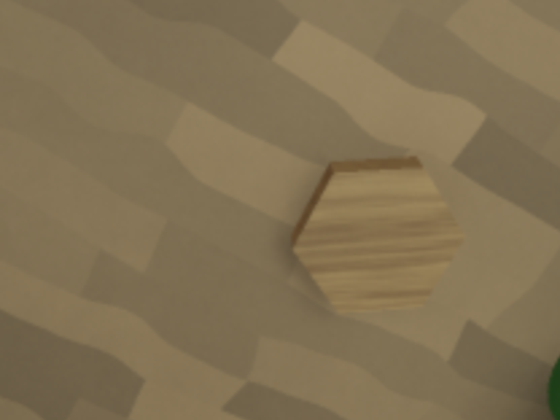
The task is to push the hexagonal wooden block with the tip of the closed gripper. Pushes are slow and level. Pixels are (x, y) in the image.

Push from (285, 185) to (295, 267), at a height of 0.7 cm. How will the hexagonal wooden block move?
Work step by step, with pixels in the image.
In the image, it goes mostly down.
The center of mass is at (377, 236).
The push's line passes left of the center of mass.
Pushing down, left of the center of mass, turns it counterclockwise.
Answer: It slides, and turns counterclockwise by about 20° (seen from above).
